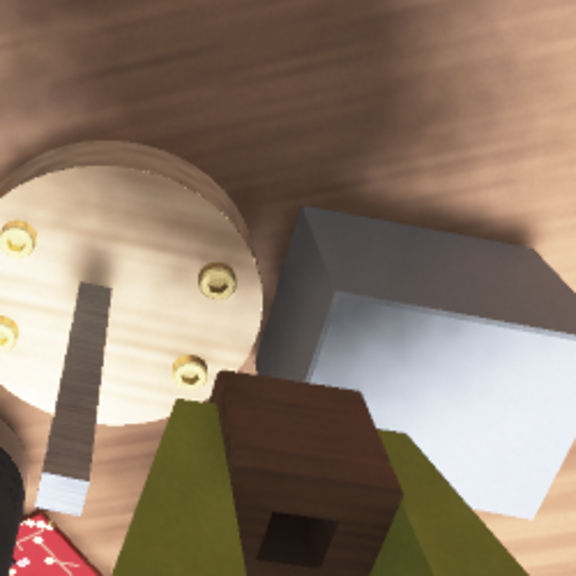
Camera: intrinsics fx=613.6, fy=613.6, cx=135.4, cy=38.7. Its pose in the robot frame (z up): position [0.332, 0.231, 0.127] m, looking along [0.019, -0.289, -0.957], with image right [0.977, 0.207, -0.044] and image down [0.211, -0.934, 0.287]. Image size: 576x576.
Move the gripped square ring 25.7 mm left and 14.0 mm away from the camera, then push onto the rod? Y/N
No. Swing the gripped square ring's rear end 2 deg left, pivoting on its leading end. Then make that move, and push it straight on.
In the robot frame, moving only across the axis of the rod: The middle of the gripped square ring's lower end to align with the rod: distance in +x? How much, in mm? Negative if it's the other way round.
-22.0
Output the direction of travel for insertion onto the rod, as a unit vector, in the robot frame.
[0.00, 0.00, -1.00]
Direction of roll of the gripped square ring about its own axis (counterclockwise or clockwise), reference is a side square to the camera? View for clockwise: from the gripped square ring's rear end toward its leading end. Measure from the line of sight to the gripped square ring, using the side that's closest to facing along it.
Clockwise
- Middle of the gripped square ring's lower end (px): [272, 434]
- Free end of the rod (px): [61, 494]
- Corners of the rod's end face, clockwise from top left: [42, 472], [89, 482], [80, 515], [34, 506]
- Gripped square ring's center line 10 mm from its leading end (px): [293, 524]
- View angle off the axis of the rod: 54 deg
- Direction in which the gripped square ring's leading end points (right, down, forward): [0.00, -0.29, 0.96]
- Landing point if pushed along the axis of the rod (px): [268, 415]
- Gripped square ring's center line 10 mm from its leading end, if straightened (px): [288, 524]
